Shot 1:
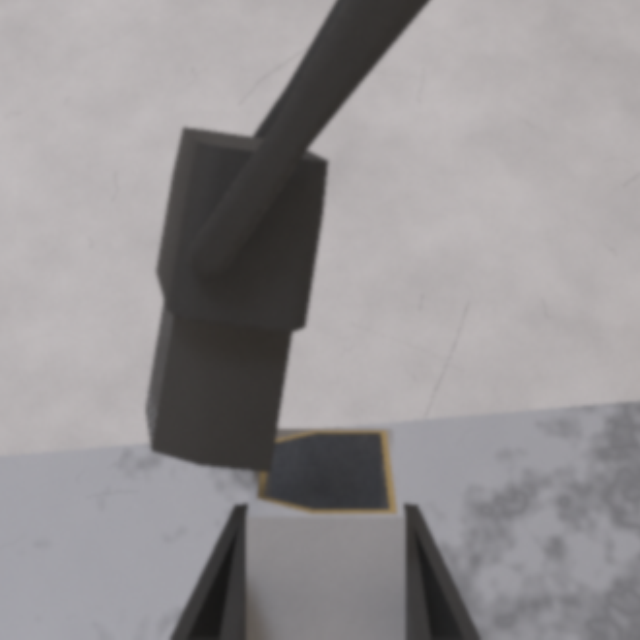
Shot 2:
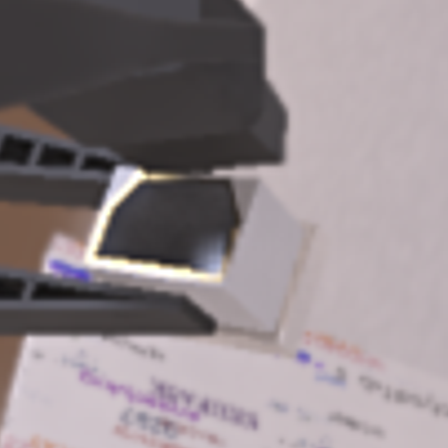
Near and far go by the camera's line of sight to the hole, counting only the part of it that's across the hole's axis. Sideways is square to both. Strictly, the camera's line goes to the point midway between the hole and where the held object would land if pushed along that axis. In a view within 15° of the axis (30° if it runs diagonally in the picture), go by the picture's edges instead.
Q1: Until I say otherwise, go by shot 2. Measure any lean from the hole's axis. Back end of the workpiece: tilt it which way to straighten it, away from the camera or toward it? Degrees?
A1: Away from the camera, 9°

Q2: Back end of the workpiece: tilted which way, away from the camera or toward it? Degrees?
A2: Toward the camera, 9°

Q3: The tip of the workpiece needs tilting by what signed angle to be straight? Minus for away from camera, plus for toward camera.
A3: +9°

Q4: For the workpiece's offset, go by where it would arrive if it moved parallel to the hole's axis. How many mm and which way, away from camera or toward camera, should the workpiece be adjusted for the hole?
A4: 4.6 mm toward the camera.

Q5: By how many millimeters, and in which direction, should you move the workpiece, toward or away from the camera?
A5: 4.6 mm toward the camera

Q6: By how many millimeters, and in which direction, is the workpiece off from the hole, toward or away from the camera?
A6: 4.6 mm away from the camera

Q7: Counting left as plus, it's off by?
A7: -15.0 mm

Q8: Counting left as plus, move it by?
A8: 15.0 mm

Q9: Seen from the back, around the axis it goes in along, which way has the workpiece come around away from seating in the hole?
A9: Counterclockwise

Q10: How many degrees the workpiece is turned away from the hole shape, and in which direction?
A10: 11° counterclockwise
